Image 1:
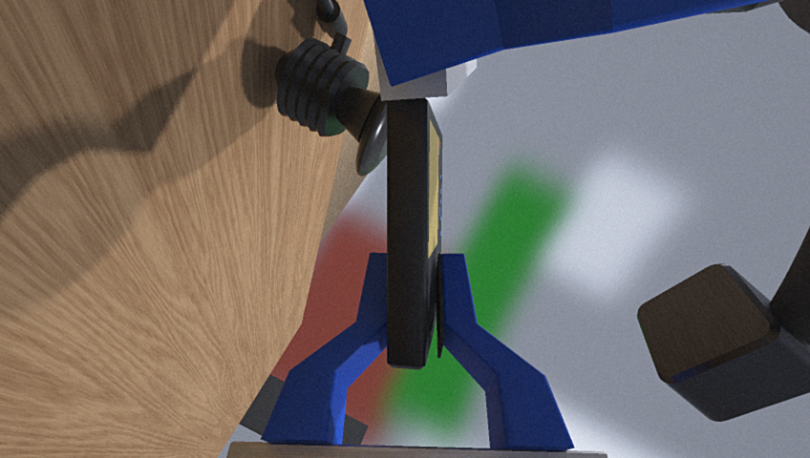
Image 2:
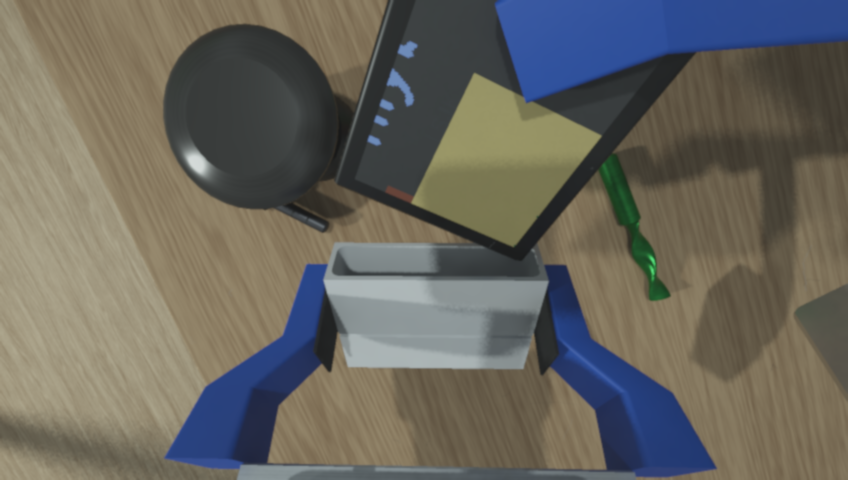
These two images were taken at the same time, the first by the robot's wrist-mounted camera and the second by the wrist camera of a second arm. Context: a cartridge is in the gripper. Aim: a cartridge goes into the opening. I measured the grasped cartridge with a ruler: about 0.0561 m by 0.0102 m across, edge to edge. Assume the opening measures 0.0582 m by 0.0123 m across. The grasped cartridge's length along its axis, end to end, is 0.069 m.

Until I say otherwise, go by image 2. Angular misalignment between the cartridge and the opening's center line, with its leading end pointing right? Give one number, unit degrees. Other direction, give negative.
-23
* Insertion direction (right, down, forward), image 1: [-0.10, -0.88, -0.47]
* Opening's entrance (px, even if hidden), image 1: (439, 80)
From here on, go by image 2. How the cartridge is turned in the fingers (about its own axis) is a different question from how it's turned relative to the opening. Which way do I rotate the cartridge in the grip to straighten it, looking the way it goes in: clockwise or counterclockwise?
clockwise
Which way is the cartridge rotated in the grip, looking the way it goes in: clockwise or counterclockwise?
counterclockwise
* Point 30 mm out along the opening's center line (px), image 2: (435, 169)
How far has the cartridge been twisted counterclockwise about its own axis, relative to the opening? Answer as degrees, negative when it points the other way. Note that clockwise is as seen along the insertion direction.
-7
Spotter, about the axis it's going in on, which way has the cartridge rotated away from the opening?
Clockwise
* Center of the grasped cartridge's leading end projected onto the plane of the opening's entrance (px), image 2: (432, 245)
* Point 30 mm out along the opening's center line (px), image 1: (444, 177)
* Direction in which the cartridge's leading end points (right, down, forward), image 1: [0.00, -1.00, -0.09]
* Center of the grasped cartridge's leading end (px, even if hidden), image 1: (420, 118)
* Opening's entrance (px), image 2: (435, 260)
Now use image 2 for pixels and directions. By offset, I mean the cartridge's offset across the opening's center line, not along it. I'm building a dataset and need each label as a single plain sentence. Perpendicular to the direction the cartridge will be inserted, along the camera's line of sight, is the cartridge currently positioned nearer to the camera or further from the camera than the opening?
It is positioned further from the camera.
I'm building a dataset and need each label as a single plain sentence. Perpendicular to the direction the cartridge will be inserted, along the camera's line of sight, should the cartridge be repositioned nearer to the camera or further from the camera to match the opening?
It should be repositioned nearer to the camera.
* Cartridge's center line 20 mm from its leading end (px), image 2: (463, 158)
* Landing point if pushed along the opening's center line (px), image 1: (418, 81)
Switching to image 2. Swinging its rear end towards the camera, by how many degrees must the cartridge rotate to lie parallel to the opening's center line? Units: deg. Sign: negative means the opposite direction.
-1
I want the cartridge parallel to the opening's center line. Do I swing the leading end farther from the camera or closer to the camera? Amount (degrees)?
1° closer
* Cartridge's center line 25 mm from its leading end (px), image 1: (420, 198)
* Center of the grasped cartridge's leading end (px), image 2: (431, 216)
